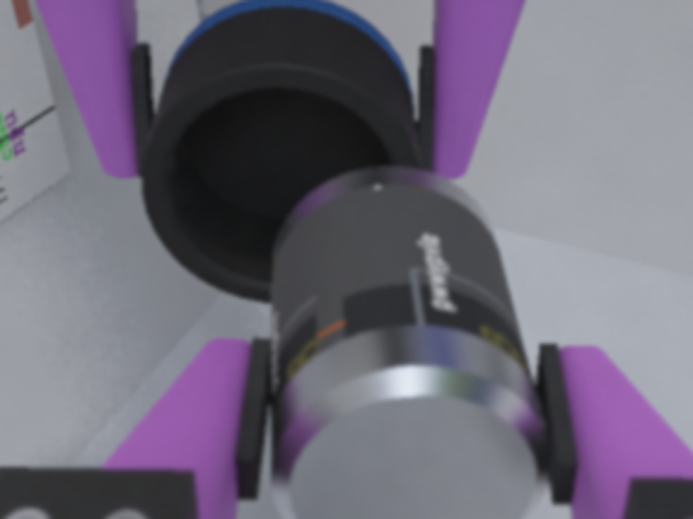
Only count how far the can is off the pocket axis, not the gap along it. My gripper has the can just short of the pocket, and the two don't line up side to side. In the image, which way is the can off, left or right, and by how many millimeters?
Right, 15 mm

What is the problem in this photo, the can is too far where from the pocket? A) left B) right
B

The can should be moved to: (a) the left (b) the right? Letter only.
a

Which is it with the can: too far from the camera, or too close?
Too close to the camera, 3 mm.

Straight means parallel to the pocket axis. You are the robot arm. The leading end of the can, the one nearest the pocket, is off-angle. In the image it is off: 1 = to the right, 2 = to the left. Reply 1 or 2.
2
